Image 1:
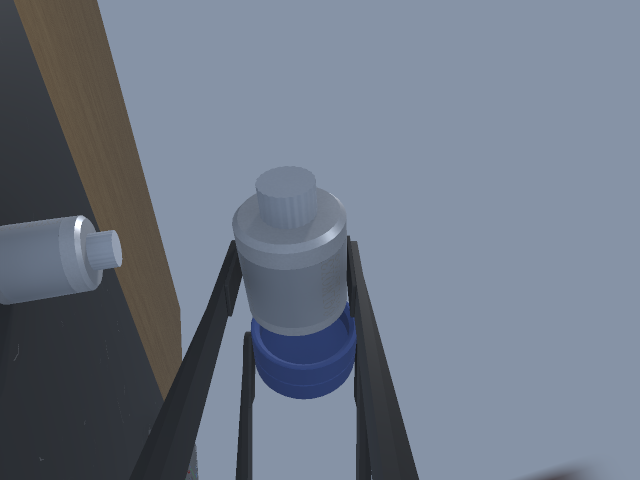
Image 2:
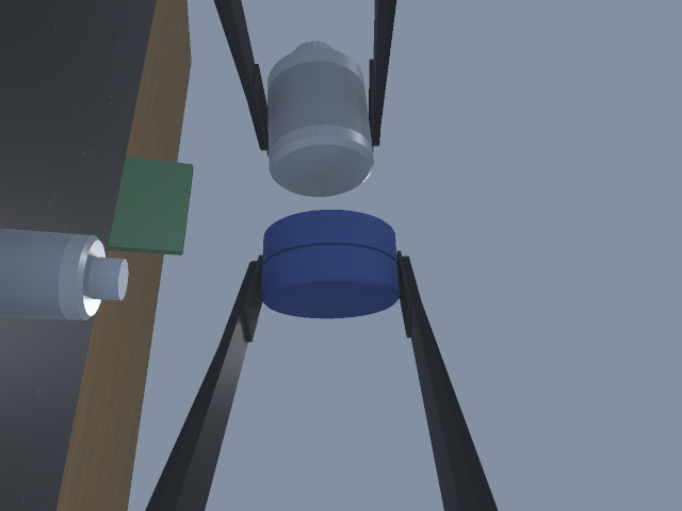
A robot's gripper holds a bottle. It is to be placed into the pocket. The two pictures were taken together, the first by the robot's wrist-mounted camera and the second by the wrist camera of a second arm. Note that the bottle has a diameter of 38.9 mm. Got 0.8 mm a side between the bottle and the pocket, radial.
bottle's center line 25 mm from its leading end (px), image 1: (293, 253)
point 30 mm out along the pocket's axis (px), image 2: (328, 168)
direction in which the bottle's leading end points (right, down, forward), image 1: [0.04, 0.77, 0.63]

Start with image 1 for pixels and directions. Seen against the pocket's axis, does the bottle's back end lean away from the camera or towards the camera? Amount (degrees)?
1° away
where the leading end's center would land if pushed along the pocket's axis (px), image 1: (299, 336)
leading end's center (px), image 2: (322, 173)

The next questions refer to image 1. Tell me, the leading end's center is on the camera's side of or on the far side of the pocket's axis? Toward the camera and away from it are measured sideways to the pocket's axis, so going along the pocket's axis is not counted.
camera's side
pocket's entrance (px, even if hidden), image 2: (329, 239)
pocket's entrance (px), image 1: (304, 322)

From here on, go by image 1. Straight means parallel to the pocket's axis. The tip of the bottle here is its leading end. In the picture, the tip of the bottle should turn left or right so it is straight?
left

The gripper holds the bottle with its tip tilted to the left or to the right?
The tip is tilted to the right.
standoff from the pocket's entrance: 23.4 mm
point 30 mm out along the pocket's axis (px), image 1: (303, 275)
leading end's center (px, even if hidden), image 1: (298, 300)
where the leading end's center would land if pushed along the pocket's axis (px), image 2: (322, 230)

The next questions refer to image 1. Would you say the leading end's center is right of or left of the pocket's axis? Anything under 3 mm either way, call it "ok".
ok

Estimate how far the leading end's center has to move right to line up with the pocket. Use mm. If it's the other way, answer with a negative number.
2.4
